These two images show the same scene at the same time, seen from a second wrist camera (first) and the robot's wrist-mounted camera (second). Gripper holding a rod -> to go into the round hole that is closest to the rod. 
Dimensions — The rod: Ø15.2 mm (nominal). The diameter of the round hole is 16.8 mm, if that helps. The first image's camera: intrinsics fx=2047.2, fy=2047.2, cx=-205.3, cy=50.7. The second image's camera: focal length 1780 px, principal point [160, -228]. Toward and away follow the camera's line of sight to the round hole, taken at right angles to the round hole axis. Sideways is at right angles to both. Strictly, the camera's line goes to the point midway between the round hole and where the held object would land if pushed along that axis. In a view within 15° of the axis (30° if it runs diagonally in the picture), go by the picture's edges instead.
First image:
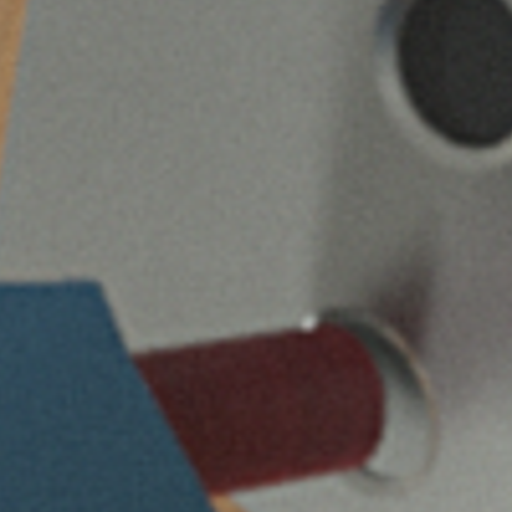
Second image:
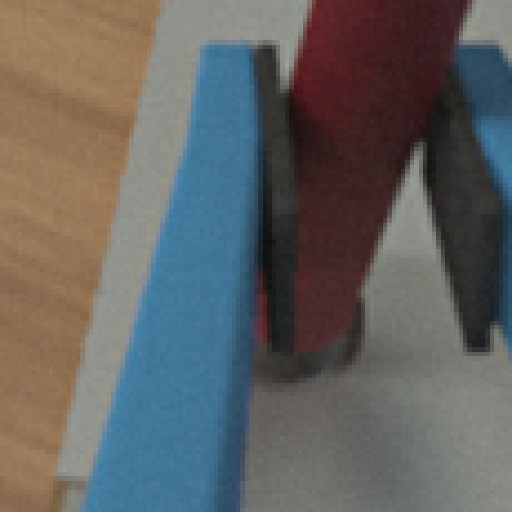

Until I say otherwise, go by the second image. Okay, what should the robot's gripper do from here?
Tilt the rod's back end 5 deg left and 6 deg closer to the camera, pivoting on its tip. Shift the rod 1 mm left and 1 mm closer to the camera. Then guide it straight in.
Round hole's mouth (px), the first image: [361, 403]
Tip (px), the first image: [348, 393]
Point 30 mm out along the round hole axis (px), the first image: [137, 487]
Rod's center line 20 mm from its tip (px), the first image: [192, 421]
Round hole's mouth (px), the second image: [284, 313]
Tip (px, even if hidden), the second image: [291, 302]
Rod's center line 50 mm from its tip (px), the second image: [366, 72]
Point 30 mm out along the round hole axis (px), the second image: [298, 206]
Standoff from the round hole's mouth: 1 mm
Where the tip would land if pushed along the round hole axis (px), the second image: [290, 305]
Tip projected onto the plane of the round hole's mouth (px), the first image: [354, 391]
